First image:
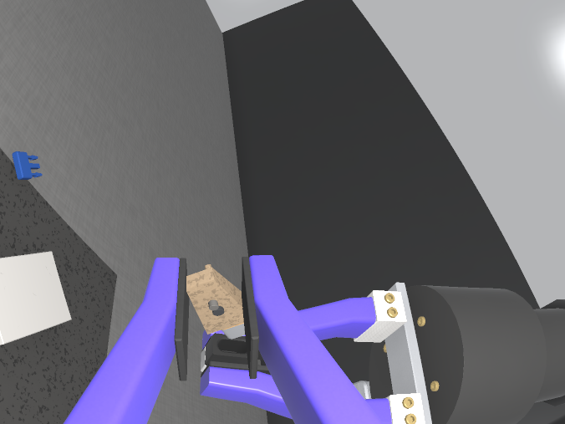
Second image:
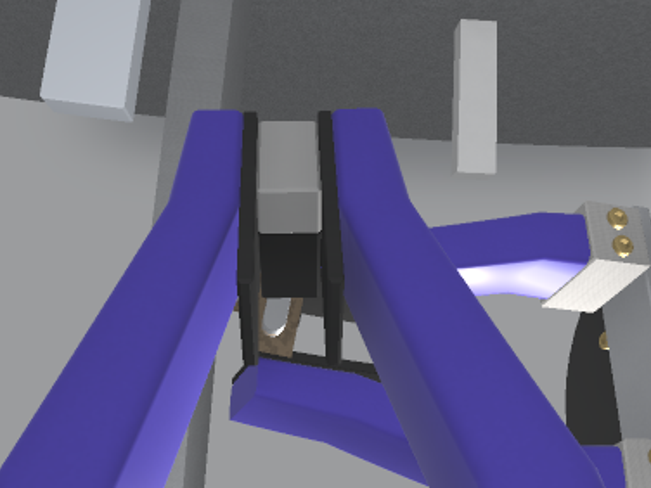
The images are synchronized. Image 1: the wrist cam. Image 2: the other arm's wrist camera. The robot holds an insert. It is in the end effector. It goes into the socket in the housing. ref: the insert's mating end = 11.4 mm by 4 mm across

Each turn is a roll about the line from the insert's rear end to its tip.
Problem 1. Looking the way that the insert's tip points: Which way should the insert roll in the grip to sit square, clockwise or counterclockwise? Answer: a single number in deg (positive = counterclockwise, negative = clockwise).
-7
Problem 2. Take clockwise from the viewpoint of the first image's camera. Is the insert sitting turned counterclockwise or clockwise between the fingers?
counterclockwise
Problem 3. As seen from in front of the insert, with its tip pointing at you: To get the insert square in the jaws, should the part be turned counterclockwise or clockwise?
counterclockwise
